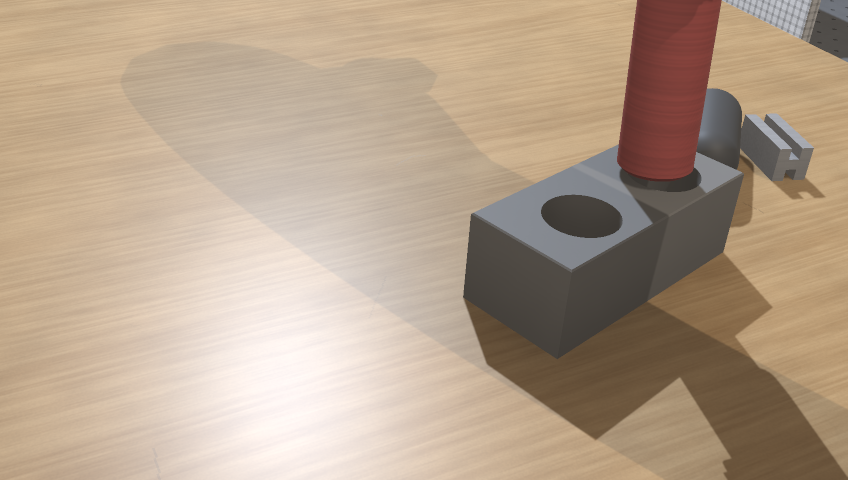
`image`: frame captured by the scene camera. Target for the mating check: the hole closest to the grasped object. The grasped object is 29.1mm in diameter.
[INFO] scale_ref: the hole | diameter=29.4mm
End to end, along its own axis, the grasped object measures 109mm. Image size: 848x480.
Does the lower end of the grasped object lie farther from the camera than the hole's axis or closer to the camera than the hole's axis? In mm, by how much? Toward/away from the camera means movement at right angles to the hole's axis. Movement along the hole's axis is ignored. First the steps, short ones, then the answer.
Tip at (654, 167), hole at (663, 172)
Gap along the axis ≈ 2.9 mm
Pushed straight in, it lands at (652, 174)
Its miss has a component of 3.4 px closer to the camera
Scale that way ≈ 1.2 px/mm
Offset = 3.4 / 1.2 = 2.8 mm
=> Closer, 2.8 mm
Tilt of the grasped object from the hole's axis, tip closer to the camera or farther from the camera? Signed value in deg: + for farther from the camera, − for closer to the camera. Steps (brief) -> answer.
If it were straight, the grasped object would be seen about 63° from end-on
It's seen about 67° from end-on
Its back end leans 67 - 63 = 4° farther from the camera, so its tip points closer to the camera
=> -4
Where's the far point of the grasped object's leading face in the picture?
(657, 155)
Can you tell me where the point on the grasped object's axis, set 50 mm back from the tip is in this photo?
(672, 42)
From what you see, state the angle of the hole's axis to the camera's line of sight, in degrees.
62 deg
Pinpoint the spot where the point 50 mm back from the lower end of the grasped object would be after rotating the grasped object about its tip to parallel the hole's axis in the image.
(679, 46)
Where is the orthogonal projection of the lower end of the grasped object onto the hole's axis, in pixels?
(664, 166)
